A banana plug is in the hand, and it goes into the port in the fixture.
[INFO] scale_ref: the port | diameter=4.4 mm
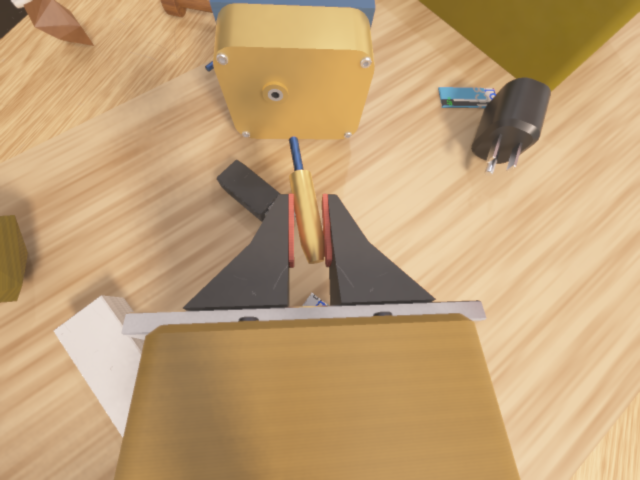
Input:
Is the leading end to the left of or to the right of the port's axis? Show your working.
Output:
Leading end at [293, 138], port at [275, 95]
Gap along the axis ≈ 38.0 mm
Pushed straight in, it lands at [292, 68]
Its miss has a component of 16.8 px right
Scale that way ≈ 2.06 px/mm
Offset = 16.8 / 2.06 = 8.2 mm
So: Right

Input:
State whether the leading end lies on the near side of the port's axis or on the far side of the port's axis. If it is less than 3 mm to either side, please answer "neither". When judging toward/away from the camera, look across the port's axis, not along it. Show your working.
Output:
Leading end at [293, 138], port at [275, 95]
Gap along the axis ≈ 38.0 mm
Pushed straight in, it lands at [292, 68]
Its miss has a component of 28.3 px to the near side
Scale that way ≈ 1.68 px/mm
Offset = 28.3 / 1.68 = 16.8 mm
So: Near side

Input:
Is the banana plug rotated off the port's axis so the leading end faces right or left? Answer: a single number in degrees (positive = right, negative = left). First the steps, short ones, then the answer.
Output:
Leading end at [293, 138]
50 mm back along its center line: [314, 250]
If it were straight, that would be at [294, 252]
The difference has a component of 19.9 px right
At about 2.64 px/mm, that's 19.9 / 2.64 = 7.5 mm
Its back end leans asin(7.5 / 50) = 9° that way, so its leading end points left
So: -9

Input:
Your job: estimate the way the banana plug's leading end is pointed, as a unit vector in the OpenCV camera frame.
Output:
[-0.19, -0.95, 0.26]

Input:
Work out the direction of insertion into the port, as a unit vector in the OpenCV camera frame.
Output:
[-0.04, -0.96, 0.27]
